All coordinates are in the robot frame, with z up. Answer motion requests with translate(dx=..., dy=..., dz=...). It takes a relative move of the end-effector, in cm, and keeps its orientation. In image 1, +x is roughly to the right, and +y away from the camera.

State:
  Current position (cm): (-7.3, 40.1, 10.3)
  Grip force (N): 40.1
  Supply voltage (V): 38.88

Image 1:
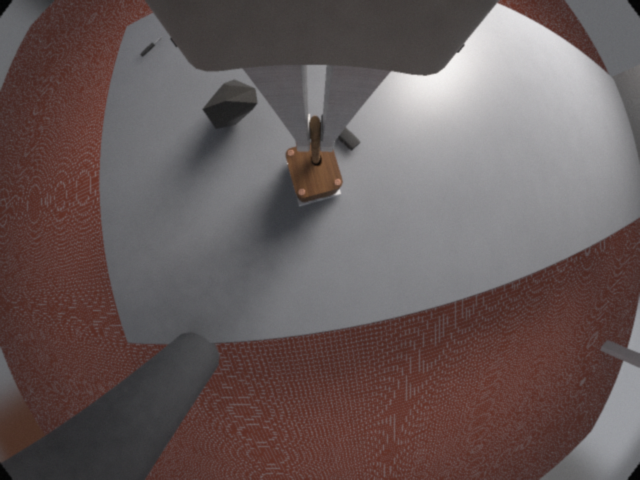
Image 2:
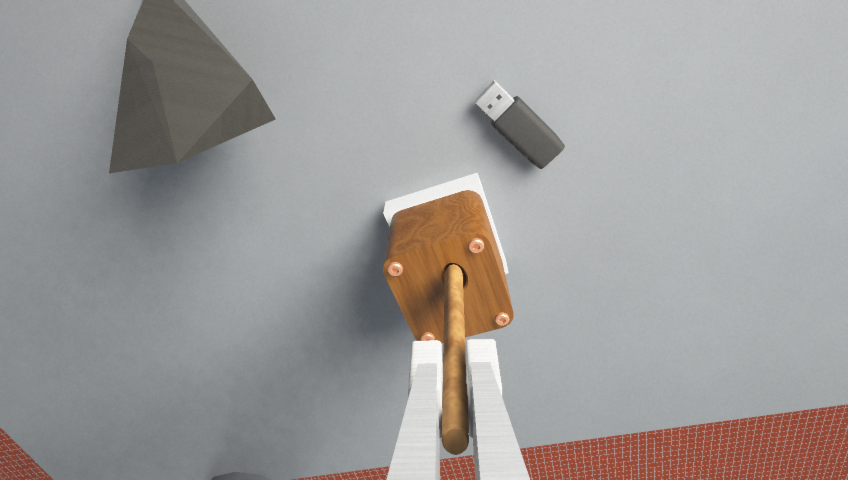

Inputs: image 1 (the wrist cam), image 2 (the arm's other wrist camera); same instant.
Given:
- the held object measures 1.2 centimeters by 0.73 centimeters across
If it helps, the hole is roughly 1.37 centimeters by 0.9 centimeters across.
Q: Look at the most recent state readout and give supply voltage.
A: 38.88 V
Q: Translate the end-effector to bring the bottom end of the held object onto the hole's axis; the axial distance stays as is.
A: translate(dx=0.0, dy=-0.2, dz=0.0)
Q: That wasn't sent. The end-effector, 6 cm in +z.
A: translate(dx=0.0, dy=0.0, dz=6.0)
